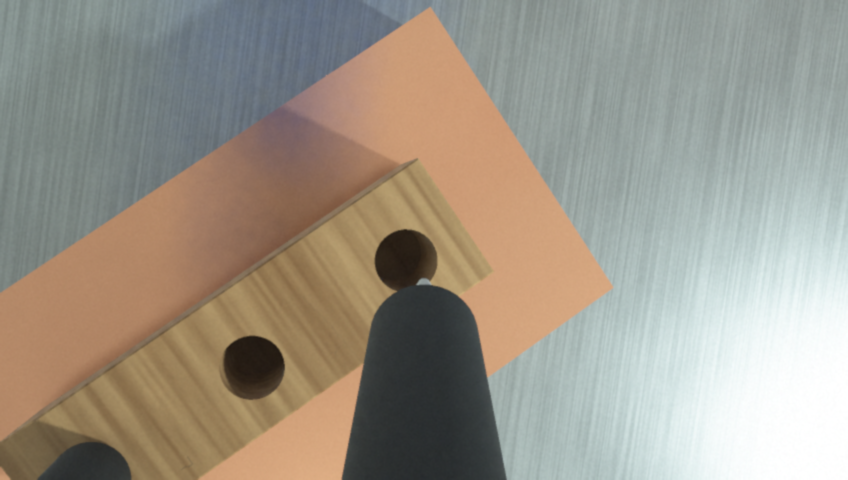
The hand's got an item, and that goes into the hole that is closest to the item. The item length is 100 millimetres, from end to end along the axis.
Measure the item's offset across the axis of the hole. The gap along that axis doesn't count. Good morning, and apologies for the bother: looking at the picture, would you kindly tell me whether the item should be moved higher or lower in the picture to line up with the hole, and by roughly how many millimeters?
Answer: Higher, by 1.7 mm
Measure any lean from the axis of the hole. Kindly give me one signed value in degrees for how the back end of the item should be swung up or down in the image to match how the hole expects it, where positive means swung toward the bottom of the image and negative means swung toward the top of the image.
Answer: -10°
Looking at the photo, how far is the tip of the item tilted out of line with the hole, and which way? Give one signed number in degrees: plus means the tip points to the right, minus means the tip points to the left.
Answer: 7°
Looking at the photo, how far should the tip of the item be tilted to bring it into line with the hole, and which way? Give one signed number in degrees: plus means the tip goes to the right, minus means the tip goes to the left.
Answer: -7°
